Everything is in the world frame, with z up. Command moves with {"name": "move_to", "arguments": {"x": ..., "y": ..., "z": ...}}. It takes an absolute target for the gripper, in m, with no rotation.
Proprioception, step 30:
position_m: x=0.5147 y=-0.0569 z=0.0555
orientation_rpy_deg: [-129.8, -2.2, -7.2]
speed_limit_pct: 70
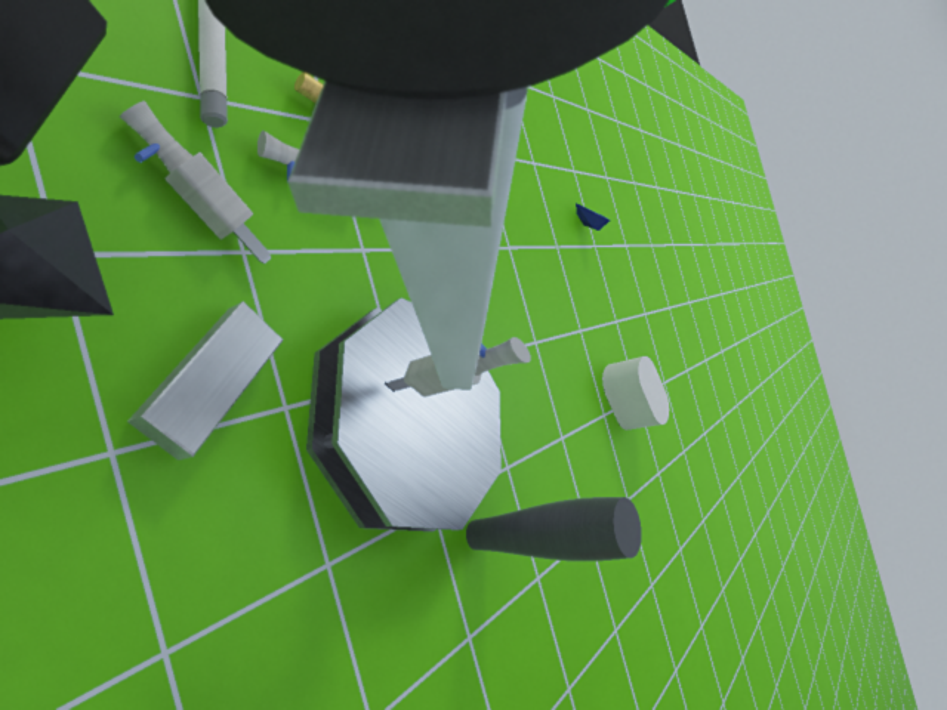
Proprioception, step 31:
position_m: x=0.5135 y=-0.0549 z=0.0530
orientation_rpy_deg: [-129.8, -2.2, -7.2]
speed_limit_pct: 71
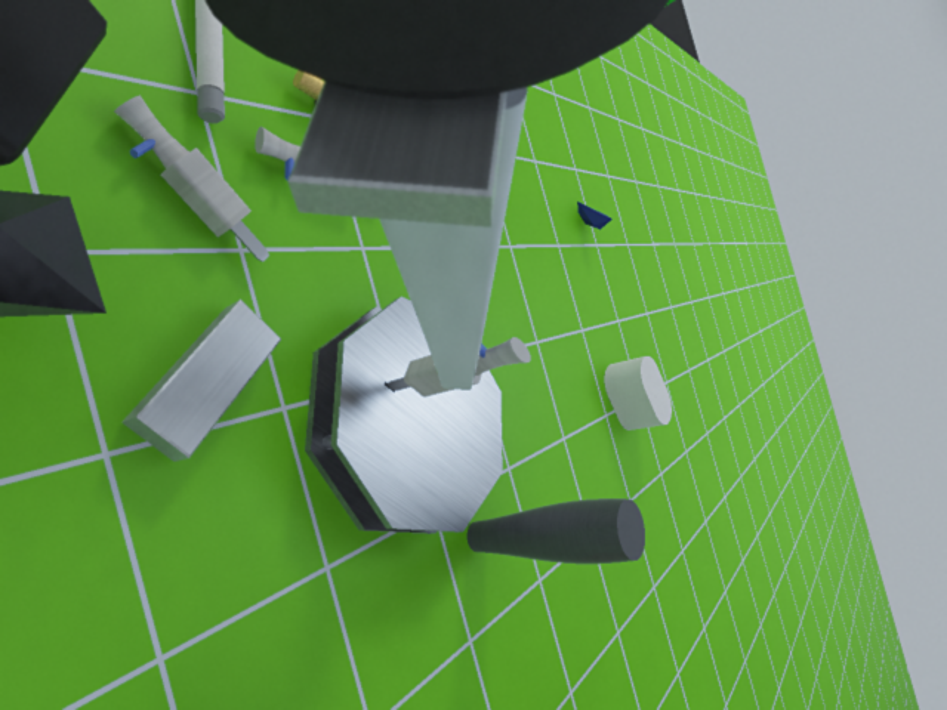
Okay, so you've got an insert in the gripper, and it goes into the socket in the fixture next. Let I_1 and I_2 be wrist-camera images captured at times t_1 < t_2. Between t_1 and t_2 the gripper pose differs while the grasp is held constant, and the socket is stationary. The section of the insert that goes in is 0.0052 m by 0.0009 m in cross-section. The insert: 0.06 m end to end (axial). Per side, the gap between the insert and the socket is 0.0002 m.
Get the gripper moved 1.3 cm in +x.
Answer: {"name": "move_to", "arguments": {"x": 0.5265, "y": -0.0549, "z": 0.0530}}
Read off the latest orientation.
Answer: [-129.8, -2.2, -7.2]
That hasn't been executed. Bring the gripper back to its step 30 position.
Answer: {"name": "move_to", "arguments": {"x": 0.5147, "y": -0.0569, "z": 0.0555}}
